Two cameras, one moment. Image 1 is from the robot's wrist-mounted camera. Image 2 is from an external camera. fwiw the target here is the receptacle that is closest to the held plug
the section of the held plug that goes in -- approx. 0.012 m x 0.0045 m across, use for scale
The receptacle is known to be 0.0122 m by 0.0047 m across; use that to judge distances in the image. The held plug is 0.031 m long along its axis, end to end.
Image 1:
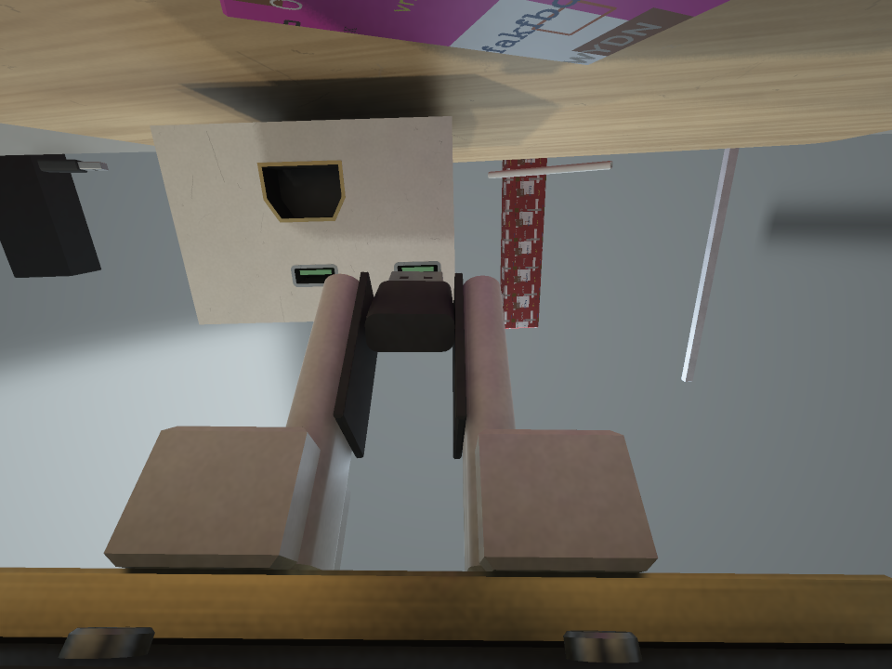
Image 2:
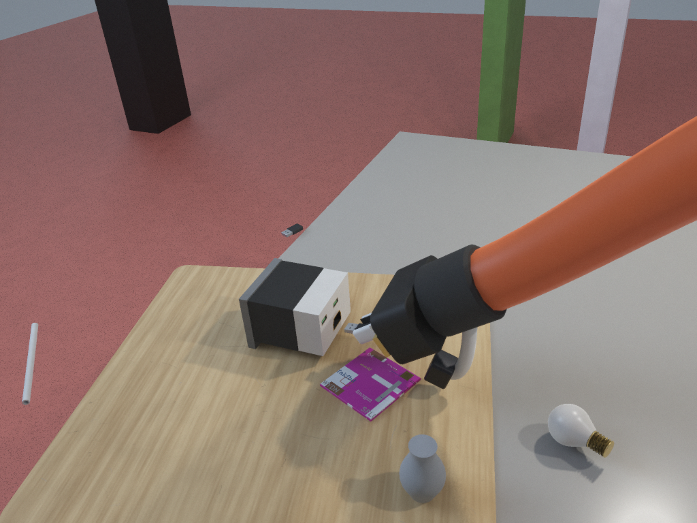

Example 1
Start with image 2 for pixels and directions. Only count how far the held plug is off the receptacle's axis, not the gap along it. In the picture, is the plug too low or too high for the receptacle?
It's too low in the picture.
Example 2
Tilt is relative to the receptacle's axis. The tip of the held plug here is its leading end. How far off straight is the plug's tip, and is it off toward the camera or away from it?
5°, away from the camera
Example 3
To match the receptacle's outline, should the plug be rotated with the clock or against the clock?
against
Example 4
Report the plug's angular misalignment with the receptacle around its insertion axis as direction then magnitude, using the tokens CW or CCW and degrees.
CW 2
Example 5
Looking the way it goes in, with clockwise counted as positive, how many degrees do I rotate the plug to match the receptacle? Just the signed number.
-2
